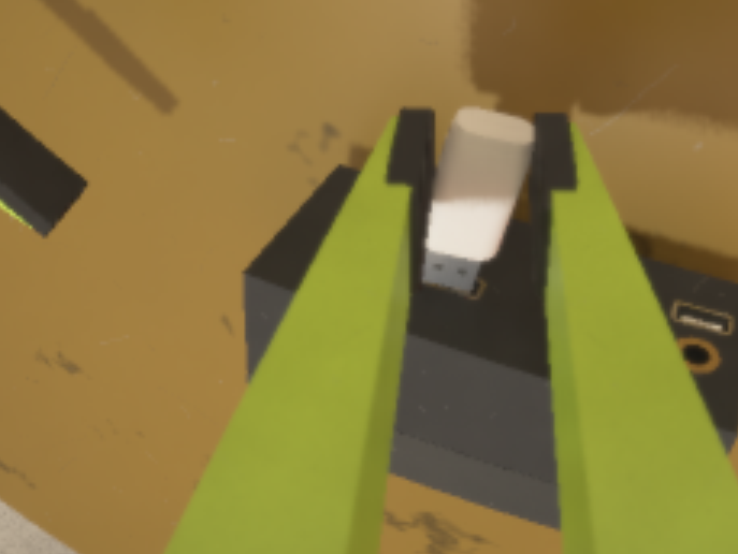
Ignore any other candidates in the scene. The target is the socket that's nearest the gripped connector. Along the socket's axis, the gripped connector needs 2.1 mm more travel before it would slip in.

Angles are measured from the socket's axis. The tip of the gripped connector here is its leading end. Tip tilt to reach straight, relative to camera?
6° toward the camera.
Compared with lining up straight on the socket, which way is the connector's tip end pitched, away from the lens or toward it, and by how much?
Away from the lens, 6°
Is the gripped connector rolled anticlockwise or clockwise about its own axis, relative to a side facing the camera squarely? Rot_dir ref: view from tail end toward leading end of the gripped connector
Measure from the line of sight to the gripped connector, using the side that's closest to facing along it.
Anticlockwise
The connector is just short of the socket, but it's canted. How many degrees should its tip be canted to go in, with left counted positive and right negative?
-7°
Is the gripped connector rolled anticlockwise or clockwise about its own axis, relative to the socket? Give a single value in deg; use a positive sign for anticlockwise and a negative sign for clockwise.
17
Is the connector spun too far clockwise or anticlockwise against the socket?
anticlockwise
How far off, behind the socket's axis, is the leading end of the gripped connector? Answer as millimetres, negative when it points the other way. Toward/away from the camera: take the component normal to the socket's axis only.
-2
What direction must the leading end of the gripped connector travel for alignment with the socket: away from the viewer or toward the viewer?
Away
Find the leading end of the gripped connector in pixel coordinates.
(445, 279)
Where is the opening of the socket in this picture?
(452, 281)
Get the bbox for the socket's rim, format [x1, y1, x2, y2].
[421, 266, 482, 296]
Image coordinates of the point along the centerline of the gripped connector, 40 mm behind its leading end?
(490, 141)
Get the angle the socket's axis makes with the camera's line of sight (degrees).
49°
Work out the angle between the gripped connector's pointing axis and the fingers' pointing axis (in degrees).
79°
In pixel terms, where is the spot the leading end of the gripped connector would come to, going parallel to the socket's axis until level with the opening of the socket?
(444, 286)
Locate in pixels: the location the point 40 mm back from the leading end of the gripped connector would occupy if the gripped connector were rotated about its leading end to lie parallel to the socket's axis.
(467, 125)
